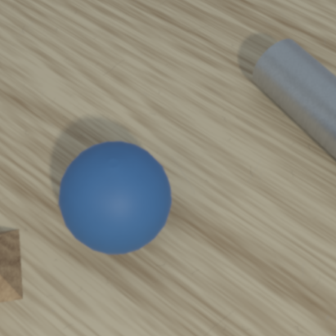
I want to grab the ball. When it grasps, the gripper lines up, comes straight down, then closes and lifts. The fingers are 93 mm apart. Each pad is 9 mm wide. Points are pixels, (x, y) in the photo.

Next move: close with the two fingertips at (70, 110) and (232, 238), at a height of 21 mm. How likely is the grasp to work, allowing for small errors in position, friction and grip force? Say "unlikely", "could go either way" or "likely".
could go either way
